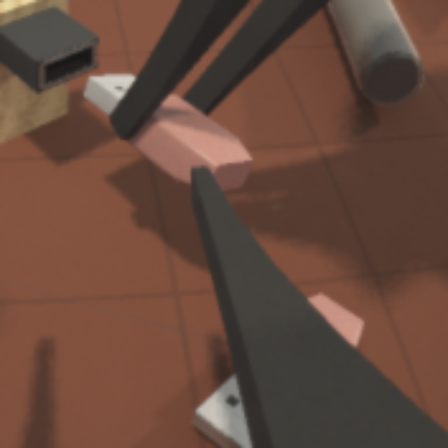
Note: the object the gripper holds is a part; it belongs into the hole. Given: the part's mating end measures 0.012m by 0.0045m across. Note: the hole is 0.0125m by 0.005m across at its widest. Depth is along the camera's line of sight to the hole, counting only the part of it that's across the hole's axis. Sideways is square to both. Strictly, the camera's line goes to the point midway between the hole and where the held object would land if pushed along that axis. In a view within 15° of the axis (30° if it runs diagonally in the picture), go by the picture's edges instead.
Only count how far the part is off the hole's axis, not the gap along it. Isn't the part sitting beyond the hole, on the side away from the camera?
Yes

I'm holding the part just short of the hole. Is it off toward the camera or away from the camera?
It's off away from the camera.

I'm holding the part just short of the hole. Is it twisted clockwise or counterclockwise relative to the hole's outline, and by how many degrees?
Clockwise, 22 degrees.

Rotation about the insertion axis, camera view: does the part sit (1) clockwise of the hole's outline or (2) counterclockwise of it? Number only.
1

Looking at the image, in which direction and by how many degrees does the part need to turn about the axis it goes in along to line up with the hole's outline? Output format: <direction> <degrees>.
counterclockwise 22
